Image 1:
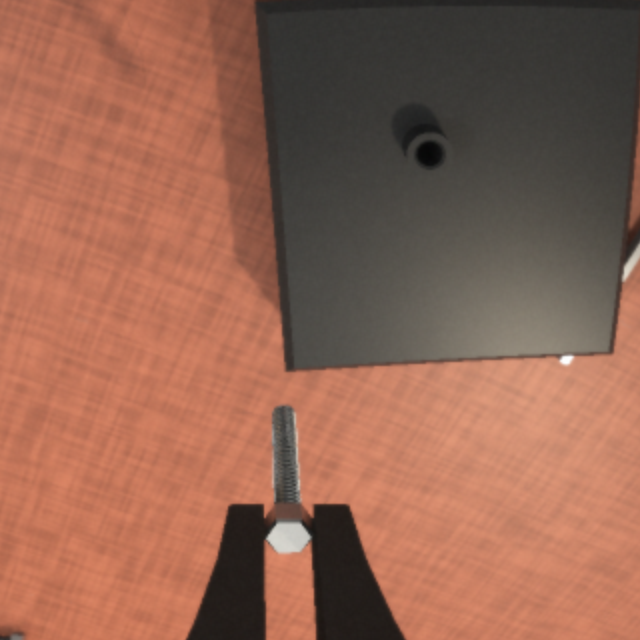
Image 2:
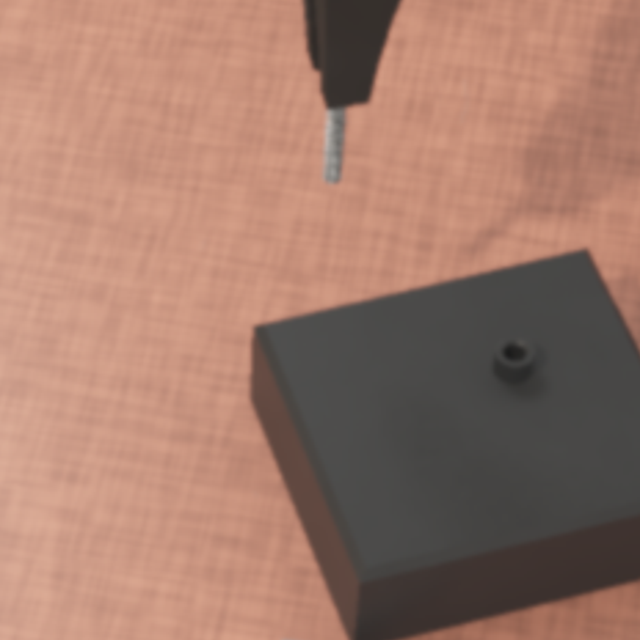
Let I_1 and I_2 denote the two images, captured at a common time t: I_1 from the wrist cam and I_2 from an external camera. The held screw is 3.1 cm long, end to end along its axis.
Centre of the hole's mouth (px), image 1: (430, 154)
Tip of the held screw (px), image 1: (283, 413)
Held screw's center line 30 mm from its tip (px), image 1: (288, 532)
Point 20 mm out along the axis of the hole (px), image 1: (450, 191)
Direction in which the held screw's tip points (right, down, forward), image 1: [0.00, -0.62, 0.78]
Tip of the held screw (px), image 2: (332, 178)
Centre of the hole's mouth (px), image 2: (515, 351)
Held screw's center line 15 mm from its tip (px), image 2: (335, 127)
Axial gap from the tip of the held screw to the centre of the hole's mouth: 33.0 mm
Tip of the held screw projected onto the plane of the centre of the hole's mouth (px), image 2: (325, 284)
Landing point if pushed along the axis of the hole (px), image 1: (279, 321)

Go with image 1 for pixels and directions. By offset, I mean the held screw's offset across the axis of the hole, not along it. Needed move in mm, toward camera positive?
26.7 mm

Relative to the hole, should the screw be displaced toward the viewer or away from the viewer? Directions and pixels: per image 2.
Toward the viewer

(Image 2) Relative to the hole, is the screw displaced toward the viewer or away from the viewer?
Away from the viewer
